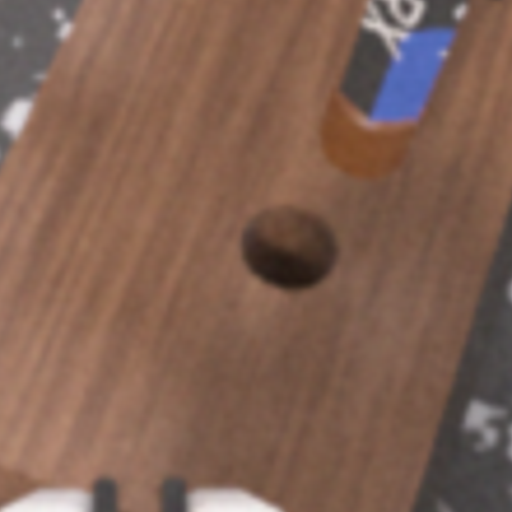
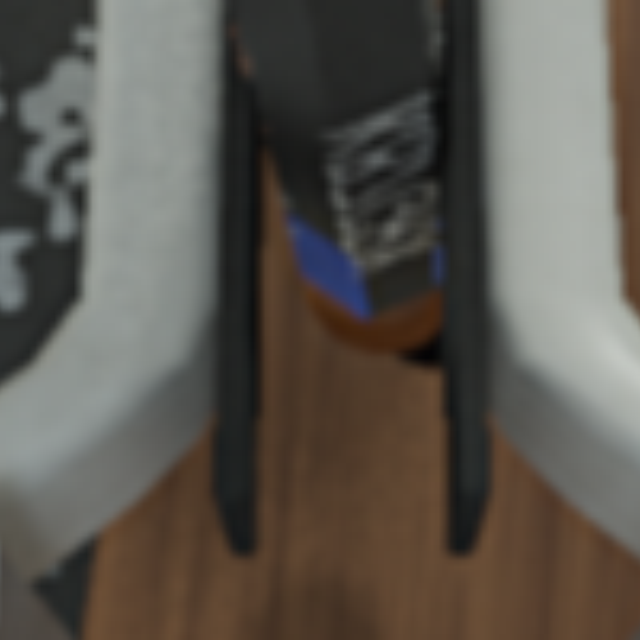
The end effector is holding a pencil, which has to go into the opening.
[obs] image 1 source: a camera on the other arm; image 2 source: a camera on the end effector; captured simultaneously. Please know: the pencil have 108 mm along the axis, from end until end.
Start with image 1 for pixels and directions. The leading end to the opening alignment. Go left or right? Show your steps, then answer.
Leading end at (361, 146), opening at (289, 247)
Gap along the axis ≈ 17.3 mm
Pushed straight in, it lands at (336, 229)
Its miss has a component of 39.9 px right
Scale that way ≈ 8.55 px/mm
Offset = 39.9 / 8.55 = 4.7 mm
Final answer: Left

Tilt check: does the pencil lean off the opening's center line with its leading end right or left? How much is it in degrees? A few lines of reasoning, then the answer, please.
Leading end at (361, 146)
20 mm back along its center line: (406, 29)
If it were straight, that would be at (395, 31)
The difference has a component of 9.8 px right
At about 10.17 px/mm, that's 9.8 / 10.17 = 1.0 mm
Its back end leans asin(1.0 / 20) = 3° that way, so its leading end points left
Final answer: Left, 3 degrees

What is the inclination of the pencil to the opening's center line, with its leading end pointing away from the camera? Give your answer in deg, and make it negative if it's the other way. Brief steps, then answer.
Leading end at (361, 146)
20 mm back along its center line: (406, 29)
If it were straight, that would be at (395, 31)
The difference has a component of 5.0 px away from the camera
At about 8.02 px/mm, that's 5.0 / 8.02 = 0.6 mm
Its back end leans asin(0.6 / 20) = 2° that way, so its leading end points toward the camera
Final answer: -2

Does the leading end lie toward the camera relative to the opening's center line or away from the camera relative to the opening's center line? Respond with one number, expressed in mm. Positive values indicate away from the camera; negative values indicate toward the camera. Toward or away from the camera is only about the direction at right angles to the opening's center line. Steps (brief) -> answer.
Image 1: leading end at (361, 146), opening at (289, 247)
Image 2: leading end at (381, 283), opening at (443, 295)
Let g be the gap along the axis, d the offset away from image 1's camera, and s the offset to the right in image 1
s ≈ 4.7 mm
In image 1 it looks 12.6 mm out along the axis: 0.53 g + 0.85 d - 0.02 s = 12.6
In image 2 it looks 0.2 mm out along the axis: 0.27 g - 0.96 d - 0.11 s = 0.2
Solving: g = 17.3 mm, d = 4.1 mm
Final answer: +4.1
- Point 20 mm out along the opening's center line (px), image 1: (314, 151)
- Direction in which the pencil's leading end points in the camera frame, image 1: [-0.11, 0.46, 0.88]
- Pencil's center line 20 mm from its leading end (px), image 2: (368, 200)
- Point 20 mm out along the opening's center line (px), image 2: (453, 215)
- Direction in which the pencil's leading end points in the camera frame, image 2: [0.05, 0.44, 0.90]
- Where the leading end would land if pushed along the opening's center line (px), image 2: (378, 347)

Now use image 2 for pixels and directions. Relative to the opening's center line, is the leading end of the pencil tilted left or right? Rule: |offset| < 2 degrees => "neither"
Right

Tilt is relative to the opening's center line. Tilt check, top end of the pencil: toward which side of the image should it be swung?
Right
